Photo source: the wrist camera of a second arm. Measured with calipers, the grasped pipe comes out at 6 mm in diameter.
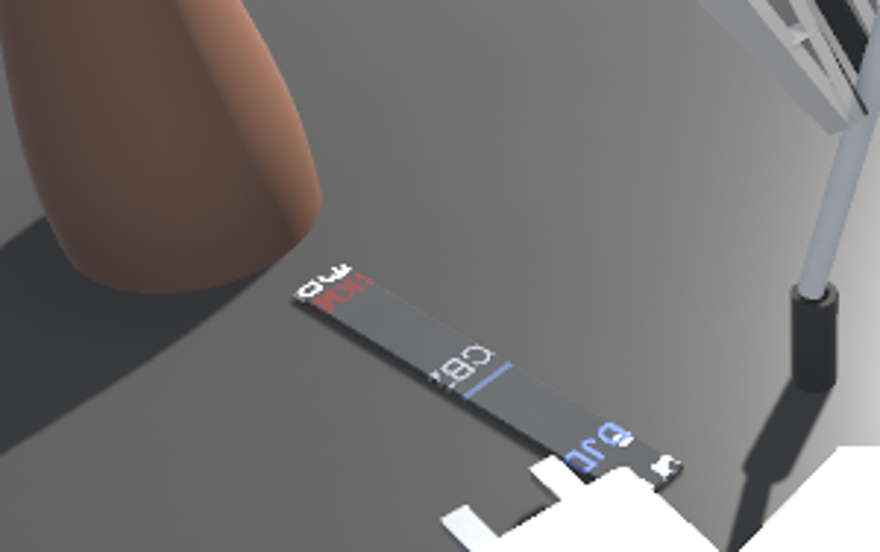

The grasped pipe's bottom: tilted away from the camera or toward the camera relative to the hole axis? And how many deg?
away, 2 degrees
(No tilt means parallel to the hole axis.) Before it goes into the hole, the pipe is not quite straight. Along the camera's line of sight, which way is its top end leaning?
Toward the camera
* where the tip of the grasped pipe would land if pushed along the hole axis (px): [810, 296]
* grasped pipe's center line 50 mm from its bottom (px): [865, 105]
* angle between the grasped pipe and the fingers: 52 degrees
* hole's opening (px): [814, 292]
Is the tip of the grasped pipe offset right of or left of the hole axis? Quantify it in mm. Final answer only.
left, 0.8 mm
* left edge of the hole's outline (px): [798, 292]
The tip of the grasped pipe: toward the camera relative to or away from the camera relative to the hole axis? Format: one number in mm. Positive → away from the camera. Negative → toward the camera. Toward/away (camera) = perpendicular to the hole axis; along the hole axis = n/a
-1.4
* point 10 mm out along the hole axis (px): [814, 257]
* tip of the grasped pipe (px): [810, 289]
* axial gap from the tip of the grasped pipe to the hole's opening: 2.0 mm
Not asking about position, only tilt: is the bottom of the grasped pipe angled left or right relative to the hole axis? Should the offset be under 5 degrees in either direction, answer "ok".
left
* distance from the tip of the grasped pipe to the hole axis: 1.6 mm
